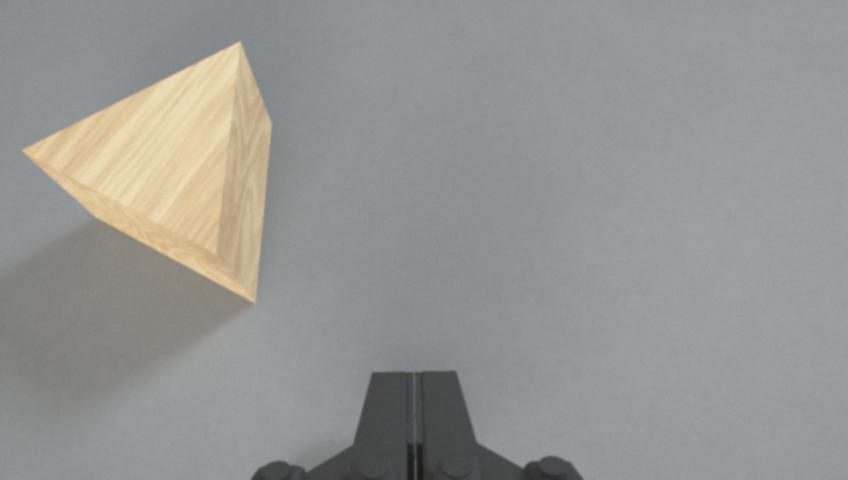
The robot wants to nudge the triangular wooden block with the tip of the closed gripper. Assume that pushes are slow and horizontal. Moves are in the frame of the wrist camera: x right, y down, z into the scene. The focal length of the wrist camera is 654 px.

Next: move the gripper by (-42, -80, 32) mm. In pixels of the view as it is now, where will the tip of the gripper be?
(255, 74)

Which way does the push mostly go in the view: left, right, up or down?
up

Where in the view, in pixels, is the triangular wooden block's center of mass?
(186, 181)

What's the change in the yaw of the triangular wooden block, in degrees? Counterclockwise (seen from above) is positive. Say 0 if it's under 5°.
19

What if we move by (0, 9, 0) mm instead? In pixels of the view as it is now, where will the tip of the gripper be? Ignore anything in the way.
(414, 459)

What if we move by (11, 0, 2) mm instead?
(466, 414)
